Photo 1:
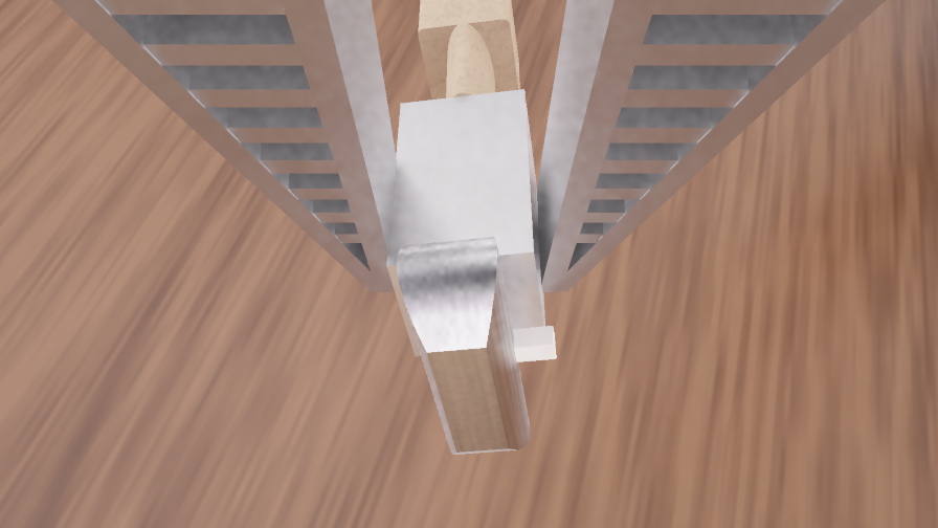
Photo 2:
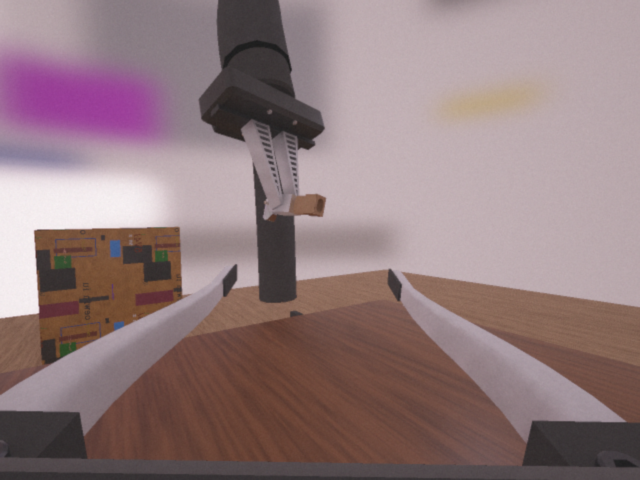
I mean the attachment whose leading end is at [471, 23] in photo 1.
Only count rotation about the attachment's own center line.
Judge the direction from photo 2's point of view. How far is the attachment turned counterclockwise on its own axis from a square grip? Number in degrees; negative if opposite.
-8
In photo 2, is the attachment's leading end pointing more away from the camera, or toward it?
Toward
